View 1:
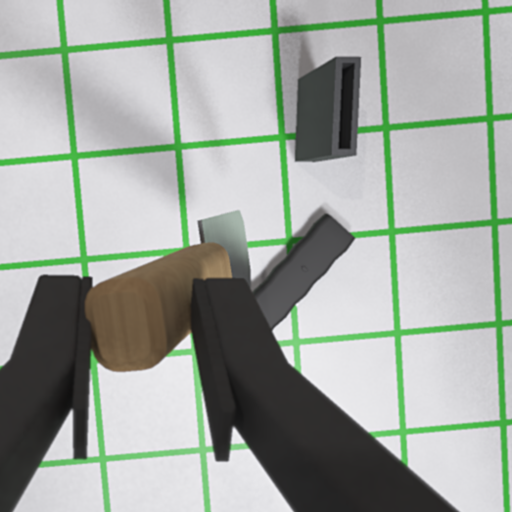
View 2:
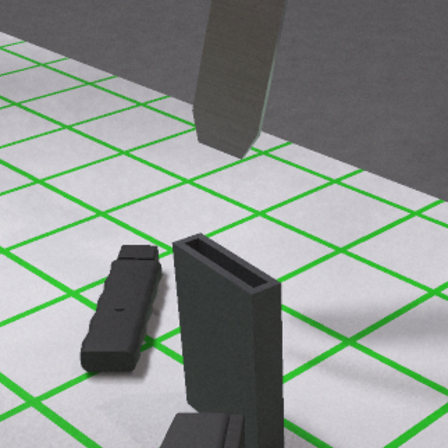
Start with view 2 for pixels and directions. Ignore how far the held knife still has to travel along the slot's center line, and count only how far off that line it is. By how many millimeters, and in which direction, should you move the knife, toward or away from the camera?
58.1 mm toward the camera
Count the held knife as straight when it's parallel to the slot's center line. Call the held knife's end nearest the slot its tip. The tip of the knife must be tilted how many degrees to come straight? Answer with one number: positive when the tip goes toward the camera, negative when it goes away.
-11.6°
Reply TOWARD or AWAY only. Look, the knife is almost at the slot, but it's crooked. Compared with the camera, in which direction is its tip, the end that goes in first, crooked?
TOWARD
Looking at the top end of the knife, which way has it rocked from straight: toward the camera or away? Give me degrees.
Away from the camera, 11.6°
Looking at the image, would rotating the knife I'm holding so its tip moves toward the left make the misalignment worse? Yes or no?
Yes
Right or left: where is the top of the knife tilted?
right
